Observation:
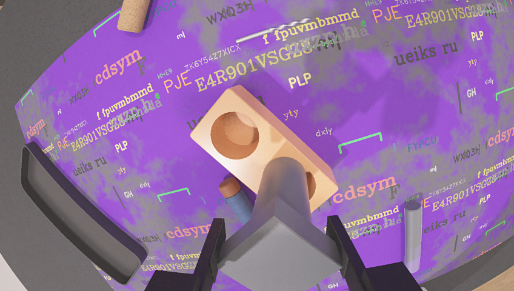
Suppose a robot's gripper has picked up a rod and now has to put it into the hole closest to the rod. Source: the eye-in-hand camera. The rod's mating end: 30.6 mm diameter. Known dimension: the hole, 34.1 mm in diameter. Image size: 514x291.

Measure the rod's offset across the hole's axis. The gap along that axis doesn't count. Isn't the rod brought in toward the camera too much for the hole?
Yes
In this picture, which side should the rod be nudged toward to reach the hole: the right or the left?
It should be nudged toward the right.
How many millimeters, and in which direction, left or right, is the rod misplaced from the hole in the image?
5.7 mm, left
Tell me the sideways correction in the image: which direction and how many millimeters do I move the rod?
Right, 5.7 mm
